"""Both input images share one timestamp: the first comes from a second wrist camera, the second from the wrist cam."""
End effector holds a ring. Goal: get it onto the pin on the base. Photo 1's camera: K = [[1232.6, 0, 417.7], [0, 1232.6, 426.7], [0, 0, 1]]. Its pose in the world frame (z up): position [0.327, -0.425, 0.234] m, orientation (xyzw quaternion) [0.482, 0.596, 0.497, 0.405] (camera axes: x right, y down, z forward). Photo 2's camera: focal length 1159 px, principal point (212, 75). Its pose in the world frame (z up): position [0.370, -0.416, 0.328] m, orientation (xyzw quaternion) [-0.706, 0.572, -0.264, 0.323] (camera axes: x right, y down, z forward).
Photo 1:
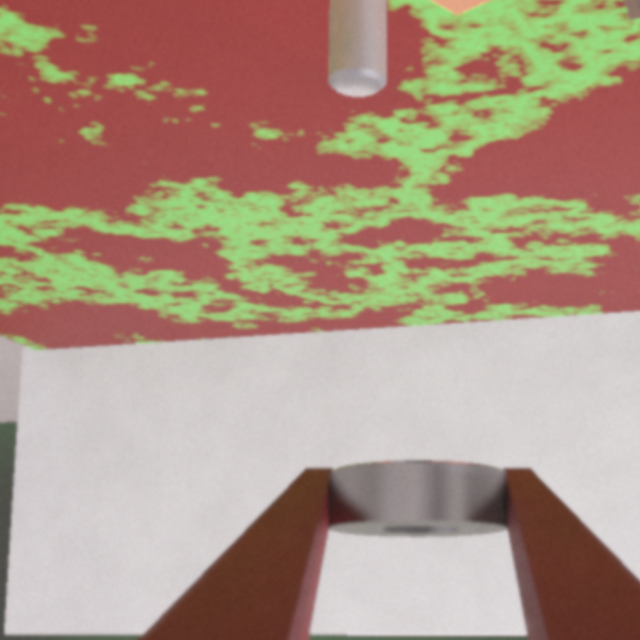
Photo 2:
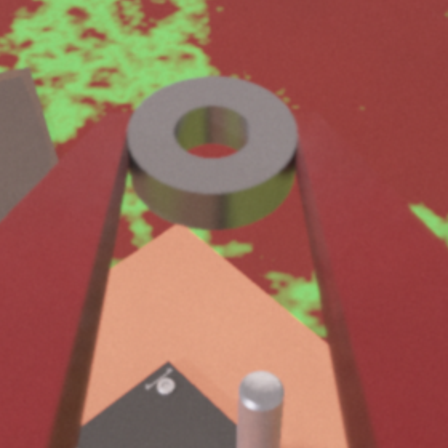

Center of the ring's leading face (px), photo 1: (418, 472)
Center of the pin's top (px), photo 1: (357, 85)
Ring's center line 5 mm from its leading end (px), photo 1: (418, 510)
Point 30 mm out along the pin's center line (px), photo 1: (354, 293)
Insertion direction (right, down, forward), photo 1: [0.00, -0.98, 0.18]
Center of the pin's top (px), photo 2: (261, 388)
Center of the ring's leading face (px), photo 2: (212, 169)
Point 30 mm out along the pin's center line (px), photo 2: (267, 276)
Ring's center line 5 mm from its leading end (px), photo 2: (212, 144)
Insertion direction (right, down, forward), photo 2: [0.00, 0.76, 0.65]
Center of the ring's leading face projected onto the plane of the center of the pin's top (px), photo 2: (211, 394)
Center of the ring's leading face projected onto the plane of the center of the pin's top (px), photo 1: (419, 81)
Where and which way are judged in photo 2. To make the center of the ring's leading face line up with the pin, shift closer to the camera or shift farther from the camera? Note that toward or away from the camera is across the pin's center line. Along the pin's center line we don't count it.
Farther
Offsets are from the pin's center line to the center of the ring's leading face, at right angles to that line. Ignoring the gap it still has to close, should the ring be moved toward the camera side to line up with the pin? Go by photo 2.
No
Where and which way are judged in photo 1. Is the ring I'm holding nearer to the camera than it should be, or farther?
It's nearer than it should be.
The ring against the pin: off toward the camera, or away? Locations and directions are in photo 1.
toward the camera
